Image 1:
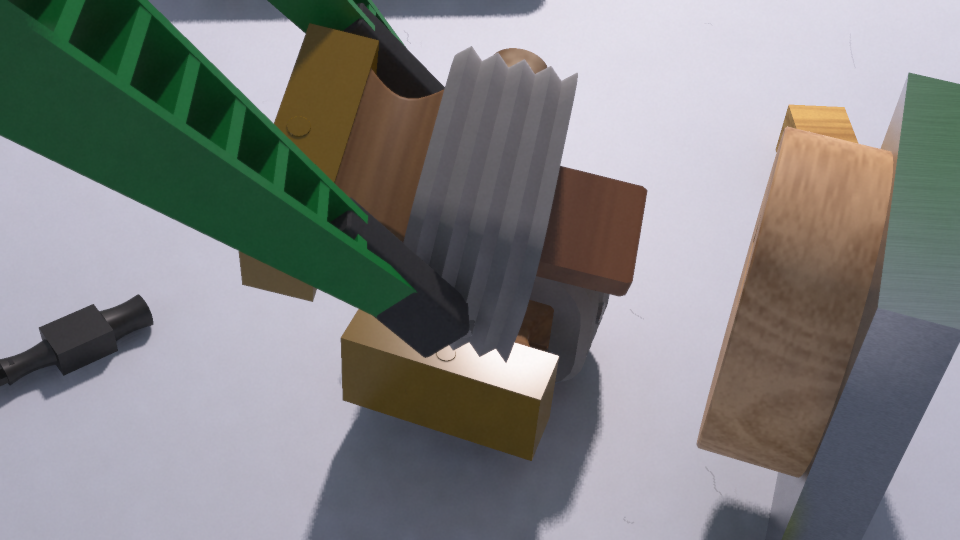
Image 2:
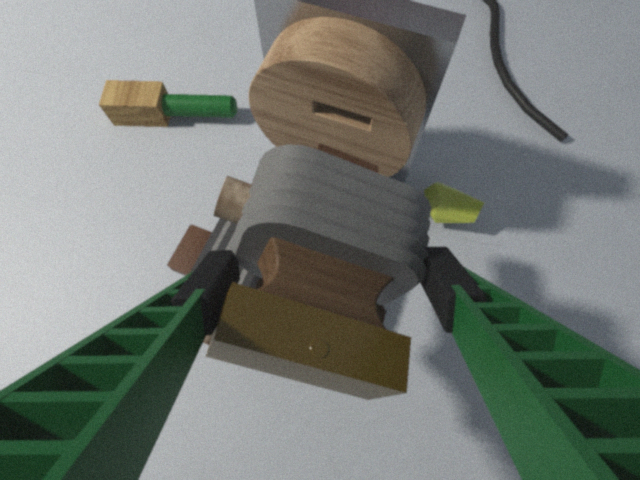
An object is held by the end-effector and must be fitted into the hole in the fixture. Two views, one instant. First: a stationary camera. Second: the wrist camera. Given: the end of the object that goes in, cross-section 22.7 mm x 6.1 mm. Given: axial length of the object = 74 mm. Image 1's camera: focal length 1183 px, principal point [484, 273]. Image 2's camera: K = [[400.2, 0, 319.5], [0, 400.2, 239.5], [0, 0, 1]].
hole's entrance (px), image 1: [747, 264]
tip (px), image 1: [636, 242]
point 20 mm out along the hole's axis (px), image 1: [653, 239]
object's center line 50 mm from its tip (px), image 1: [394, 182]
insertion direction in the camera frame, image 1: [0.95, 0.26, -0.19]
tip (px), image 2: [346, 159]
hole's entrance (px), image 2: [341, 115]
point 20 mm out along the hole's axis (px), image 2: [323, 156]
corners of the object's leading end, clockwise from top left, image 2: [320, 143], [377, 165], [370, 175], [315, 153]
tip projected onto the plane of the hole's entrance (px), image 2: [366, 111]
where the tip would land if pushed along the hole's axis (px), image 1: [746, 271]
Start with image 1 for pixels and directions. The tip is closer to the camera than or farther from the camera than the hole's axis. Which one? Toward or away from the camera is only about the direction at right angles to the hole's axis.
closer
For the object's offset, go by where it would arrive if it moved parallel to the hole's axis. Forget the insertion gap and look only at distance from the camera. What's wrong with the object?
Too close to the camera.
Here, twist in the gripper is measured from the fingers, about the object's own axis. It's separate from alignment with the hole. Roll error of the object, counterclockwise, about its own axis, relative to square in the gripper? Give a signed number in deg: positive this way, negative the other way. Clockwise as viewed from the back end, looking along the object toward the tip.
-21
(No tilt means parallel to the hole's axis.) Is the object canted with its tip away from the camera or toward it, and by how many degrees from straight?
Tip away from the camera, 12°
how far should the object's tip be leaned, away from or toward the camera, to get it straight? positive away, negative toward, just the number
-12°
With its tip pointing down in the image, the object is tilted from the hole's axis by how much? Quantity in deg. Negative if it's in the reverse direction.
-1
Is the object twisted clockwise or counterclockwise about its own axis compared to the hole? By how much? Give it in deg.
clockwise, 17°
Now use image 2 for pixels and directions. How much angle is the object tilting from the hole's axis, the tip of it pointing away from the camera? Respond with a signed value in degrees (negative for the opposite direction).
9
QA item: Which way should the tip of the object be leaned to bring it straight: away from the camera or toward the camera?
The tip should be leaned 9° toward the camera.
